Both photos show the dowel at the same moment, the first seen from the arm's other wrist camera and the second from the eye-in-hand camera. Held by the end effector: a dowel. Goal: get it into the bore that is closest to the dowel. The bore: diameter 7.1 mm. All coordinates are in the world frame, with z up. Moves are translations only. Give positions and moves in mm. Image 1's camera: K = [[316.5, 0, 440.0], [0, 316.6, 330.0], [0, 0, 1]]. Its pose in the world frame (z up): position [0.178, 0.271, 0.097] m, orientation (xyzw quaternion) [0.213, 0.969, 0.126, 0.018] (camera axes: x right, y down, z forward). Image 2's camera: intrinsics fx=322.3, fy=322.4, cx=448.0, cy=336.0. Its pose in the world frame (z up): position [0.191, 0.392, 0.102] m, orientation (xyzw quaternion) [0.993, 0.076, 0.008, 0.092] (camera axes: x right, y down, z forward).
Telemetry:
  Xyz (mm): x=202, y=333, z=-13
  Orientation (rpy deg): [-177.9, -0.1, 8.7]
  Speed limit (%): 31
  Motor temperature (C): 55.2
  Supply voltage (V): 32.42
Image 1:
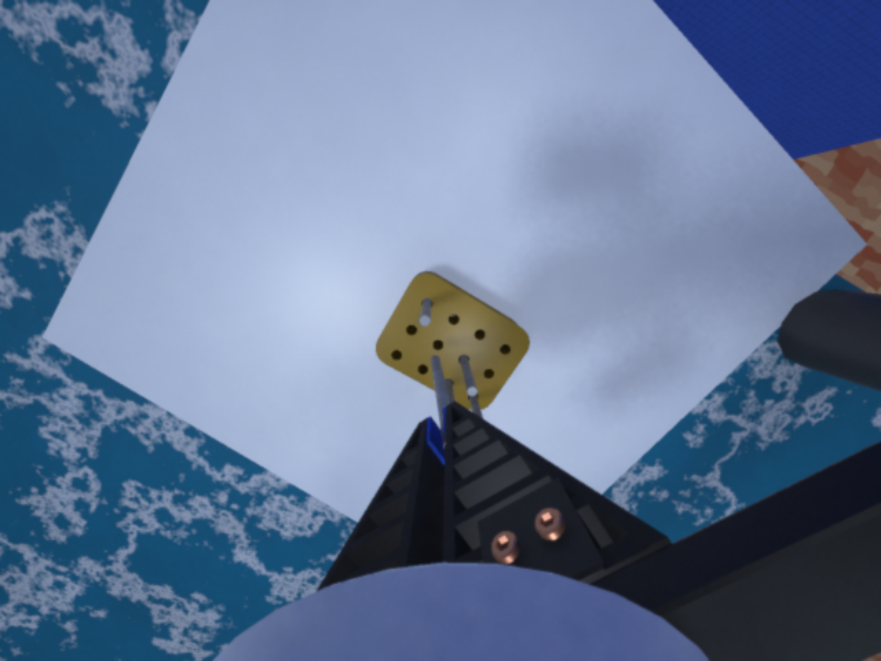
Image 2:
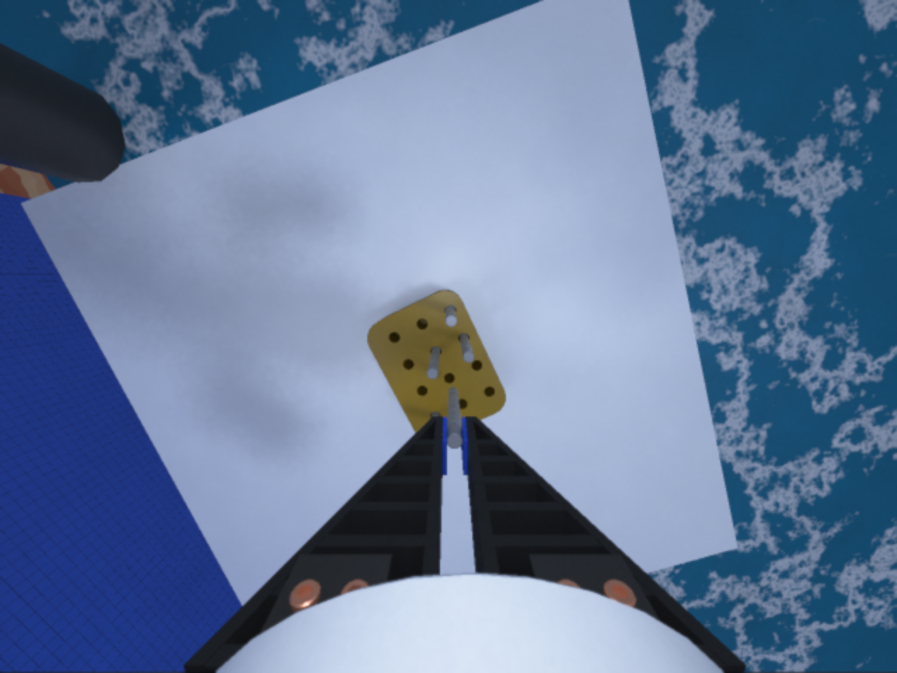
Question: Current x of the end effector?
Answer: 202 mm
